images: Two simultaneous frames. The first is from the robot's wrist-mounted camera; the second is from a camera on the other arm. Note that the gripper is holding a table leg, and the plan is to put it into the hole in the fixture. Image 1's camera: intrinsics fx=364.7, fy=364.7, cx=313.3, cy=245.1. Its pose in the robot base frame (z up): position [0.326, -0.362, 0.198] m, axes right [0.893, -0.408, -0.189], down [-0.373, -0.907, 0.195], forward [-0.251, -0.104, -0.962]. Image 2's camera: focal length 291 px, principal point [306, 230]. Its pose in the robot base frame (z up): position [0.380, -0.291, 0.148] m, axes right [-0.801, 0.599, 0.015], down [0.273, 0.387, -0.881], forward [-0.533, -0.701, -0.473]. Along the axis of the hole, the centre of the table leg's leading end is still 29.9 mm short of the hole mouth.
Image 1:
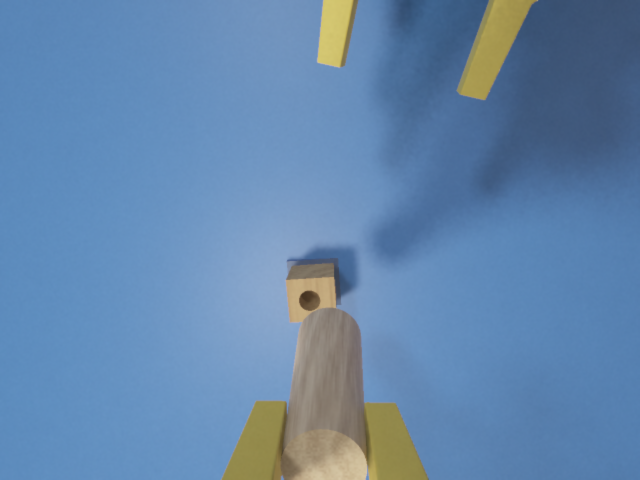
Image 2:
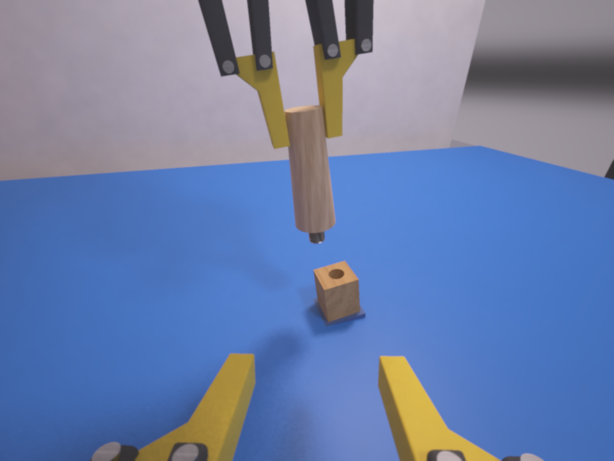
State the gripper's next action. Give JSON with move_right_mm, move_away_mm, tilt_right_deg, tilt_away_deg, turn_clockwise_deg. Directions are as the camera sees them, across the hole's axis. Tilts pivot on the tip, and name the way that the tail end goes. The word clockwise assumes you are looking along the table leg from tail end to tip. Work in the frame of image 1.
{"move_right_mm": -10.1, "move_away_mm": 1.2, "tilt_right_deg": 1, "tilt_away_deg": 0, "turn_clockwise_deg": 0}

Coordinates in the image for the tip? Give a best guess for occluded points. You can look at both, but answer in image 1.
[330, 324]

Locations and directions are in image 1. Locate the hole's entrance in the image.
[309, 300]

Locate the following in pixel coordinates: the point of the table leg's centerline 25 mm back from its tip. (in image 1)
[328, 353]

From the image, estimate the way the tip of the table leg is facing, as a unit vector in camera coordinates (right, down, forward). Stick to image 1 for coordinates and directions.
[0.06, -0.19, 0.98]

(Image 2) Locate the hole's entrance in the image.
[336, 273]

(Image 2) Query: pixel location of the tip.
[317, 239]

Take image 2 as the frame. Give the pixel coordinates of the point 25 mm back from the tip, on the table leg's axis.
[313, 202]

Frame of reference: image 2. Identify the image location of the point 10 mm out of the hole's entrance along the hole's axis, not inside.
[335, 261]

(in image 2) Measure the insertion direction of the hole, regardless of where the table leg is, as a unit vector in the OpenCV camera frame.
[0.12, 0.85, 0.51]

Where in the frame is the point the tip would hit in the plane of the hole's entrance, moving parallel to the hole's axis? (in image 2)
[321, 277]

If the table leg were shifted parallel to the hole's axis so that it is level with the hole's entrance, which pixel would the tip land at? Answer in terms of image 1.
[330, 300]
